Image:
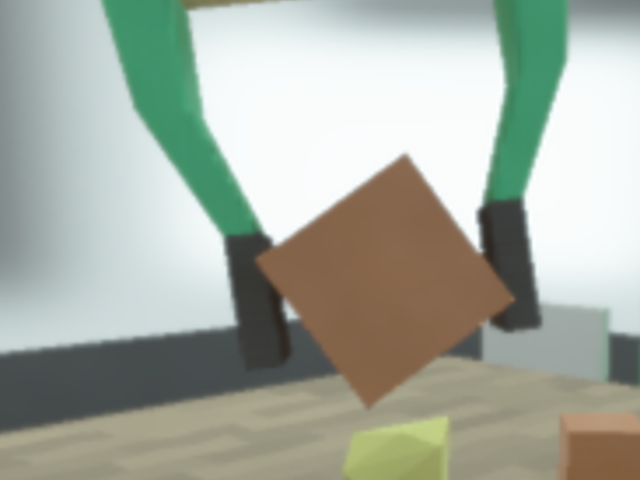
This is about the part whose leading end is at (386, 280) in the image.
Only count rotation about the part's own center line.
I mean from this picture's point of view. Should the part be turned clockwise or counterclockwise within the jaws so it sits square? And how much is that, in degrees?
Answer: 28° clockwise
